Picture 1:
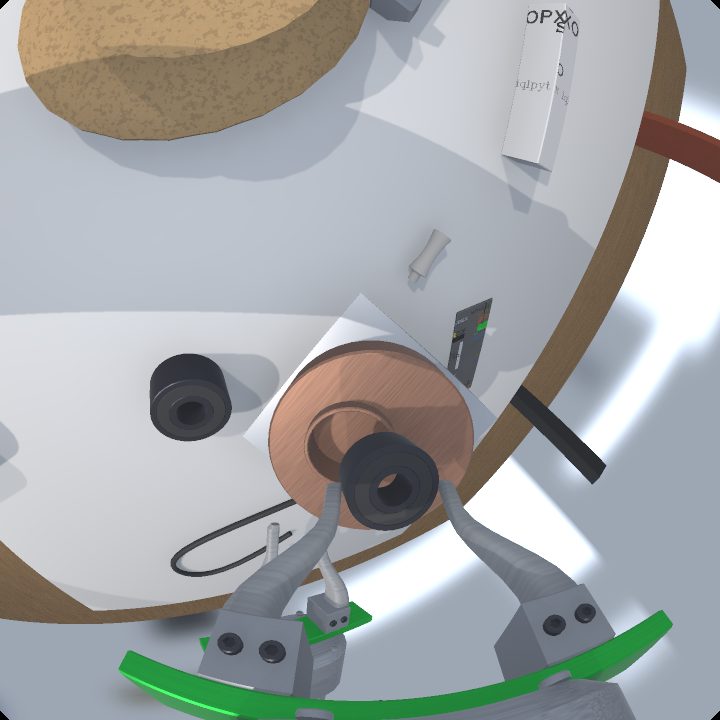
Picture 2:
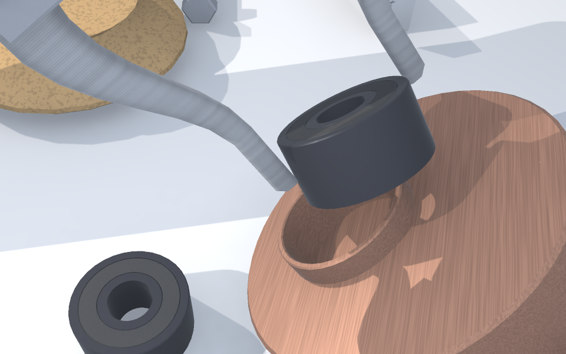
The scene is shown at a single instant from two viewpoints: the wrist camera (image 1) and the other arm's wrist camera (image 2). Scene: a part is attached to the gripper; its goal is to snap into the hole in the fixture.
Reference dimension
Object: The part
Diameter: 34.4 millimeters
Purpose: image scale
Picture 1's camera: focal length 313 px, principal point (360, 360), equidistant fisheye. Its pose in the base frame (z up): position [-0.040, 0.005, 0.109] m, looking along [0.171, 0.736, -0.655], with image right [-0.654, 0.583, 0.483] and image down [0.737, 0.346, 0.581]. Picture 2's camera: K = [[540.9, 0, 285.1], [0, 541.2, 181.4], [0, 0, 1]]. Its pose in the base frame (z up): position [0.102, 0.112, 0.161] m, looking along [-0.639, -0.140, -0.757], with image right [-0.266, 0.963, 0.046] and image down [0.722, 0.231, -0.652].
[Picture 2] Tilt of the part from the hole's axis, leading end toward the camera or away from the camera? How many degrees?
toward, 11.7 degrees
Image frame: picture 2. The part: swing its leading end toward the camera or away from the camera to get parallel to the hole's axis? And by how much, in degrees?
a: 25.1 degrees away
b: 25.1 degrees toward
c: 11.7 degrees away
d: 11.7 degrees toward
c
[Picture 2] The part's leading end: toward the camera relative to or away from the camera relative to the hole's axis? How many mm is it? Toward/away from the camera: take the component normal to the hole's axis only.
toward, 5.5 mm
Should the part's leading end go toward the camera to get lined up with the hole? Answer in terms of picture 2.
no
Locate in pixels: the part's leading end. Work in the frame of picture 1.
(381, 472)
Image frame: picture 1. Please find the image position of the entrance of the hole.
(350, 450)
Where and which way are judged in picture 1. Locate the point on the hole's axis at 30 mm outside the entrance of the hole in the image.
(347, 495)
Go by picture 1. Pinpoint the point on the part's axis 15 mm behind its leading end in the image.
(393, 488)
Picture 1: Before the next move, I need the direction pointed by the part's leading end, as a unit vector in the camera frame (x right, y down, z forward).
[-0.22, -0.04, 0.98]
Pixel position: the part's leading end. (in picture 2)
(368, 169)
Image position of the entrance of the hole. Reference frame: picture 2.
(335, 208)
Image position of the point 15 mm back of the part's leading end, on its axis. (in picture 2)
(343, 117)
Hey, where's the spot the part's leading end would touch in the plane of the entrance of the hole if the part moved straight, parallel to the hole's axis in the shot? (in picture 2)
(382, 187)
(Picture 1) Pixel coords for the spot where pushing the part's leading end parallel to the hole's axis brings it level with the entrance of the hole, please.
(380, 463)
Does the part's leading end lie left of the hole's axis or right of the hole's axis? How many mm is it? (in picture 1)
right, 12.2 mm
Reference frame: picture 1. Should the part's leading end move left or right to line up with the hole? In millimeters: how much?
left, 12.2 mm
